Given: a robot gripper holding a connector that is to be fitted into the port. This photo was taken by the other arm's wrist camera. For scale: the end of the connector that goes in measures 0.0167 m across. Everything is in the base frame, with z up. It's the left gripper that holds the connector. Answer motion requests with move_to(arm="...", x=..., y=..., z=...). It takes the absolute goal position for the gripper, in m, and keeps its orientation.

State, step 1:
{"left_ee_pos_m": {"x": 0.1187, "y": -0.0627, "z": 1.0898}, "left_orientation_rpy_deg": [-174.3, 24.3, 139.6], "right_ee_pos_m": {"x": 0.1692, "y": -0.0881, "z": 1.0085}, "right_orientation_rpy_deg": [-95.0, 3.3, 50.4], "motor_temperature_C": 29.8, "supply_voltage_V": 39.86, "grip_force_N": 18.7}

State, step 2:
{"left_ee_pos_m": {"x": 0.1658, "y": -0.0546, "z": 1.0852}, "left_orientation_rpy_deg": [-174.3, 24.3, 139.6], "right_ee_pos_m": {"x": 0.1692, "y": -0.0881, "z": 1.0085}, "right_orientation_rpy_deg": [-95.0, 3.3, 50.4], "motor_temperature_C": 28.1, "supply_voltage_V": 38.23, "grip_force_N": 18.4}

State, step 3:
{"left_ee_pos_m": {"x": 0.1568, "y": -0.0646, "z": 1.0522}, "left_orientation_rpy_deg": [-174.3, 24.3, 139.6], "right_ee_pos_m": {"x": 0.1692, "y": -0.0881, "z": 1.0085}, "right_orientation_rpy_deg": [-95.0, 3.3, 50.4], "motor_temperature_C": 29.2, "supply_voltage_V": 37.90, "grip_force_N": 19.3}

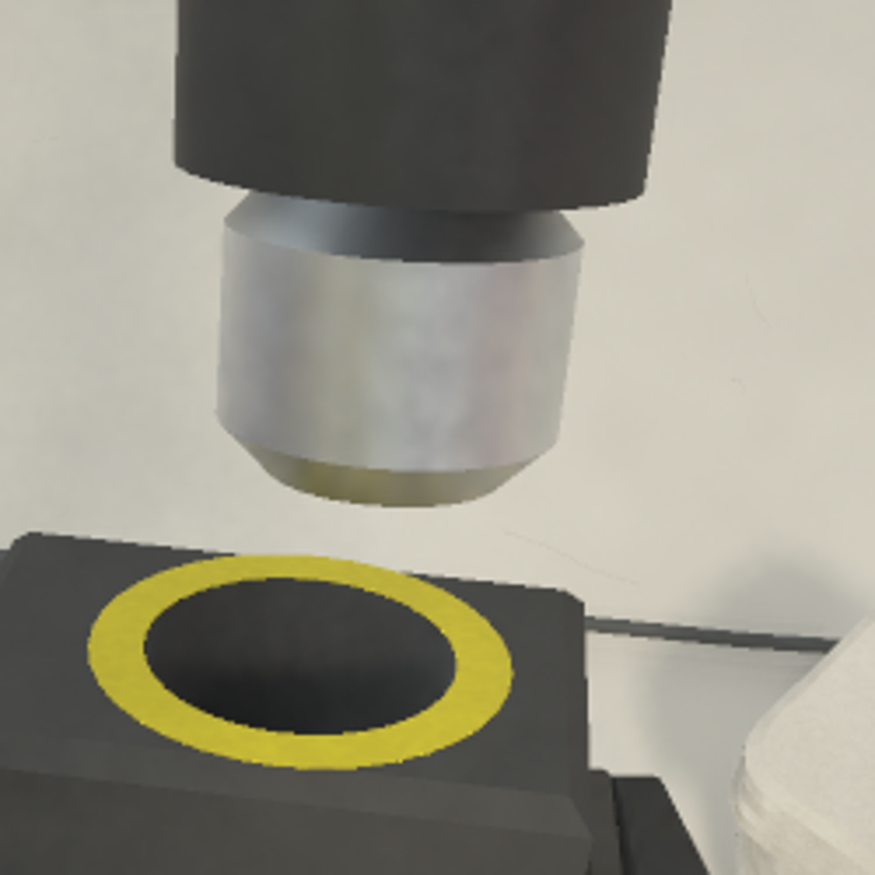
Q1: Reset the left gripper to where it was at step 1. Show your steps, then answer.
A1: Now at {"x": 0.1568, "y": -0.0646, "z": 1.0522}
Move by {"x": -0.0381, "y": 0.0019, "z": 0.0376}
x: 0.1568 - 0.0381 = 0.1187
y: -0.0646 + 0.0019 = -0.0627
z: 1.0522 + 0.0376 = 1.0898
=> move_to(arm="left", x=0.1187, y=-0.0627, z=1.0898)
